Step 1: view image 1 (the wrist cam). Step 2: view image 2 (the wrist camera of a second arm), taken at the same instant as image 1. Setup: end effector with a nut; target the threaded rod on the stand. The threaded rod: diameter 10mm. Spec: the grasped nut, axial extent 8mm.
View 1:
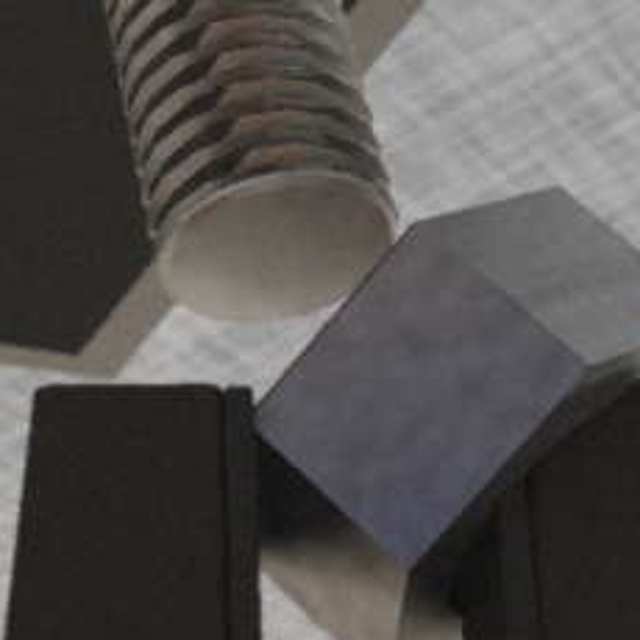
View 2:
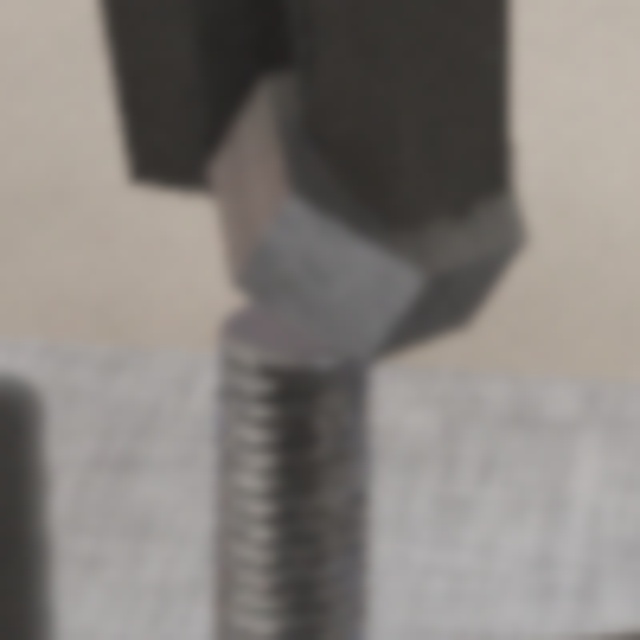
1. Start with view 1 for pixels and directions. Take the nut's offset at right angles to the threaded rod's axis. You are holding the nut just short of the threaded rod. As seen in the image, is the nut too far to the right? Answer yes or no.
Yes
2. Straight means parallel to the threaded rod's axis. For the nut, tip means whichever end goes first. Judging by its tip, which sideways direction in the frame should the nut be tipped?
Right
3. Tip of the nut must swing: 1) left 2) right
2
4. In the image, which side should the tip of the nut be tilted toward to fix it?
Right
